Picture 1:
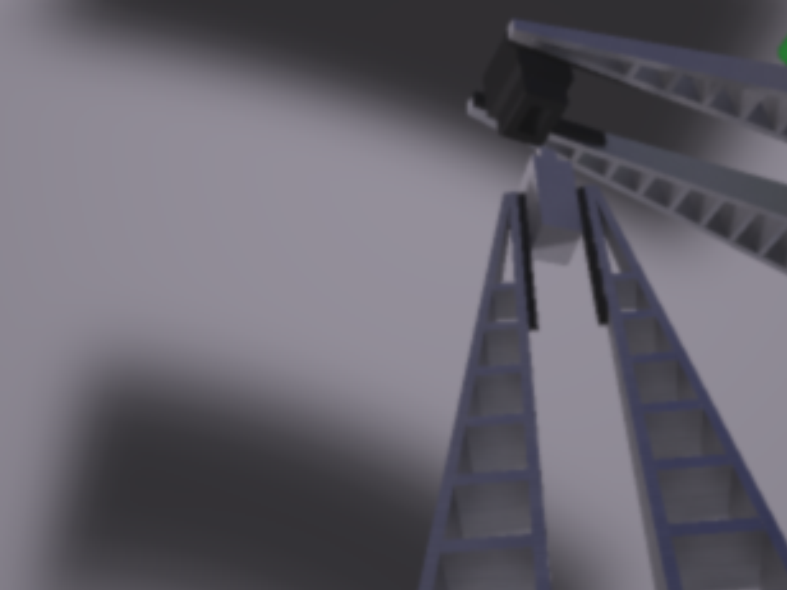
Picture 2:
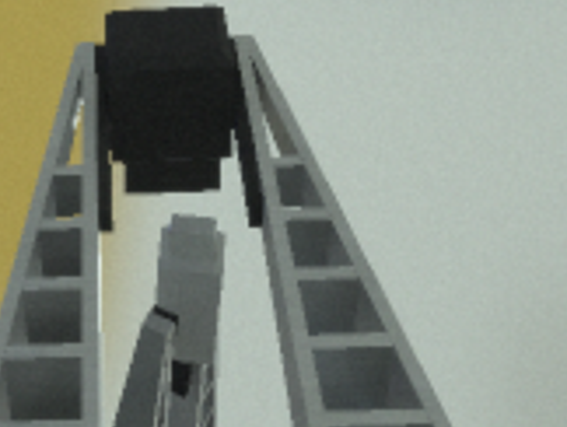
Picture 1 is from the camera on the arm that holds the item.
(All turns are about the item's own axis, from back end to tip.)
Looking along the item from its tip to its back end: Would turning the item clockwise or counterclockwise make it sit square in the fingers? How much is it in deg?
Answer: 21° clockwise

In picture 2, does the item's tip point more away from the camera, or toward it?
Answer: Toward

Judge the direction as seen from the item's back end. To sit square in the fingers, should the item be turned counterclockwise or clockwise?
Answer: Counterclockwise

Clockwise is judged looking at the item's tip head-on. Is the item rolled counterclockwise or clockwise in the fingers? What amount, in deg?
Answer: 21° counterclockwise
